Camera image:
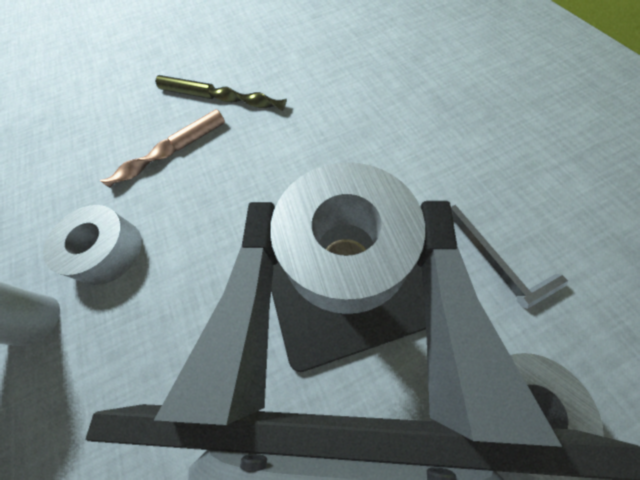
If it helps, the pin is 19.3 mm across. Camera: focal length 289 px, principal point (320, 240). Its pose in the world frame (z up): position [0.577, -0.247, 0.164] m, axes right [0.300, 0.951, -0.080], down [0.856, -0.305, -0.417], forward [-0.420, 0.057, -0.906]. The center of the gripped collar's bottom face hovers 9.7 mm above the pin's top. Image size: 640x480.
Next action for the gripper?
It's lined up and straight, so push it straight on.
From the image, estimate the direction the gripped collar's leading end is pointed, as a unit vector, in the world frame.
[0.00, 0.00, -1.00]
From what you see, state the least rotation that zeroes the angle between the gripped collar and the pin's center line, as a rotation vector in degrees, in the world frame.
[0, 0, 0]
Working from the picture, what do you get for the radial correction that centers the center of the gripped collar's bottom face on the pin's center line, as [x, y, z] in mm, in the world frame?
[0.0, 0.0, 0.0]
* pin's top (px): (345, 259)
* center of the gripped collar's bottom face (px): (346, 250)
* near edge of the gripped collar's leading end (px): (345, 313)
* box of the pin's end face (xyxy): [326, 241, 365, 278]
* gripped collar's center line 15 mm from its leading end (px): (346, 231)
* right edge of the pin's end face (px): (365, 259)
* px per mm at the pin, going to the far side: 2.4
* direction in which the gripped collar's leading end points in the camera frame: [0.08, 0.42, 0.91]
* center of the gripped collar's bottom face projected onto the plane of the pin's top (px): (345, 259)
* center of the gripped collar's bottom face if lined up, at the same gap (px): (345, 249)
